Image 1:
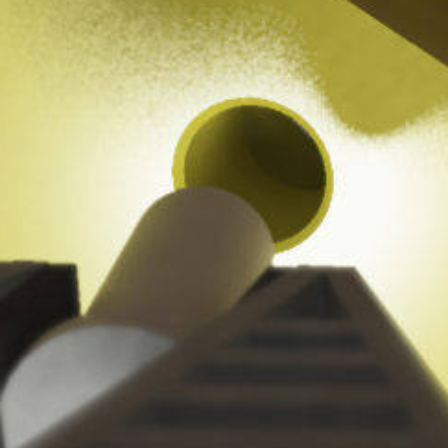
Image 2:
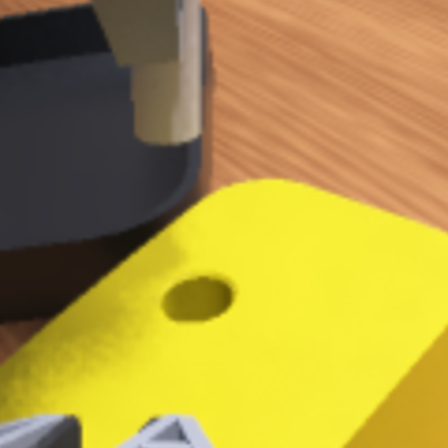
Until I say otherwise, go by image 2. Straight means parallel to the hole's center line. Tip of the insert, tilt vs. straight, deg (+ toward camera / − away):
3.8°
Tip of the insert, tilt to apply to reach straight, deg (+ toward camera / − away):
-3.8°
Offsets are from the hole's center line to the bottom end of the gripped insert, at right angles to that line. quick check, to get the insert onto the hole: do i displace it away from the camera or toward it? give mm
toward the camera, 3.0 mm
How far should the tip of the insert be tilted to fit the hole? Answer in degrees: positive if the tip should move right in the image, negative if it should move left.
+6.4°
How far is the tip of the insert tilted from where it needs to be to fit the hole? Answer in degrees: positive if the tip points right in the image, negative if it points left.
-6.4°
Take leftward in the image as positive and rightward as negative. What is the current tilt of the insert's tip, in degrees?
6.4°
